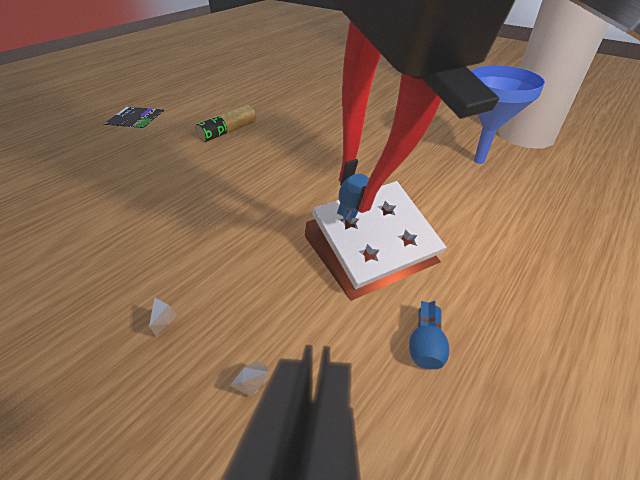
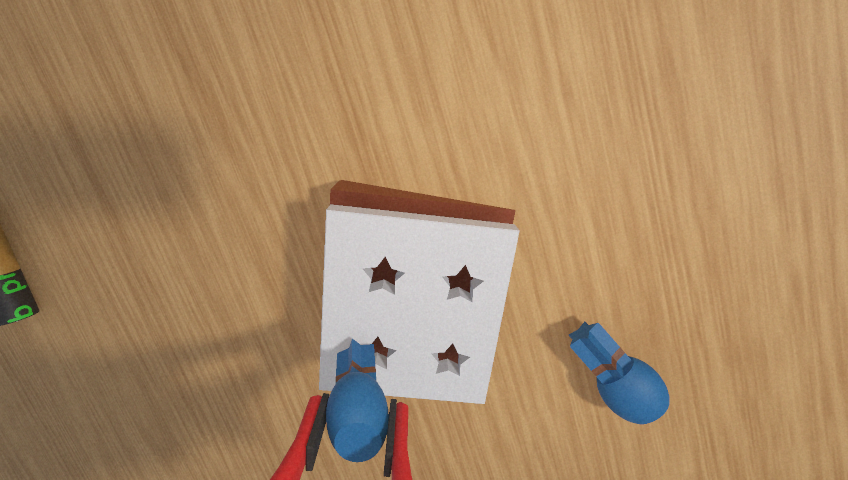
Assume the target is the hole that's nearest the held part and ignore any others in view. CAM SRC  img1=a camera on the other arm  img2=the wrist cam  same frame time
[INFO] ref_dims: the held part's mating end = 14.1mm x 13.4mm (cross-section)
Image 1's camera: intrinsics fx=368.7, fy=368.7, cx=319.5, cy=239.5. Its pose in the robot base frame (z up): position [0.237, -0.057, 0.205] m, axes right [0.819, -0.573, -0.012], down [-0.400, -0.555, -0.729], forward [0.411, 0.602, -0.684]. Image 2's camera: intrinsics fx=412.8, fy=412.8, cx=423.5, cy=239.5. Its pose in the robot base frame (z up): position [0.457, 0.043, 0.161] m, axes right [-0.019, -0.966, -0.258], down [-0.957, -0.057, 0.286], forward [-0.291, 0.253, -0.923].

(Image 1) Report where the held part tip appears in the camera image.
(346, 213)
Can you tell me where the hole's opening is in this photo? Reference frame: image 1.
(350, 222)
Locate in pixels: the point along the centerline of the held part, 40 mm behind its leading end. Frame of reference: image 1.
(358, 184)
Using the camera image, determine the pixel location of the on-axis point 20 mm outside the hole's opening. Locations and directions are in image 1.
(355, 204)
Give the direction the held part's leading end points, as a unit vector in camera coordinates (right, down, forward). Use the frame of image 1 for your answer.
[-0.12, 0.39, 0.91]
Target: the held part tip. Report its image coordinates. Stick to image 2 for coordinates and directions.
(357, 352)
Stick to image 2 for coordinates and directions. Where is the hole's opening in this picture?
(376, 354)
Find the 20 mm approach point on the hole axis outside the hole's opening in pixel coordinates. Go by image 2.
(370, 388)
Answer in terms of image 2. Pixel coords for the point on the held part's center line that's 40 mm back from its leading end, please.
(358, 441)
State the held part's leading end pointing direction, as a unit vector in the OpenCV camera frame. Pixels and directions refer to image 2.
[-0.16, -0.40, 0.90]
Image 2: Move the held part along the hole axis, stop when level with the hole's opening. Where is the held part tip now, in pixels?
(357, 350)
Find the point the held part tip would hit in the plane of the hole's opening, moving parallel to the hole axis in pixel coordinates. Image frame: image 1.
(346, 214)
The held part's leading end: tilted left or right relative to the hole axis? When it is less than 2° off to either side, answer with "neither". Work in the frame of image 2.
left
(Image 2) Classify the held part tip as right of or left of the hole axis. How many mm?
left, 7.3 mm
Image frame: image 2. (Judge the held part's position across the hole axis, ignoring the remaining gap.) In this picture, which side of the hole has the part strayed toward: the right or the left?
It has strayed toward the left.
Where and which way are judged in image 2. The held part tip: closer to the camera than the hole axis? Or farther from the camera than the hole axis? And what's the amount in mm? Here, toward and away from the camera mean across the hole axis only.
0.0 mm
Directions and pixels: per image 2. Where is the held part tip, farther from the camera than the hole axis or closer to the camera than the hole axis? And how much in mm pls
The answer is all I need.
0.0 mm
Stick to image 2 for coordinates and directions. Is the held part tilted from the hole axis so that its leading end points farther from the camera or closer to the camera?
closer
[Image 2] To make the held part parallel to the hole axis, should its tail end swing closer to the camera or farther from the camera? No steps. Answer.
closer
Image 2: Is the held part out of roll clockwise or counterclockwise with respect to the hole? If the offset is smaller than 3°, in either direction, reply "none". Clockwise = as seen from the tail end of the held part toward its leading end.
counterclockwise
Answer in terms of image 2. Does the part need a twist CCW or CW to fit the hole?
It needs a 17.4° twist CW.
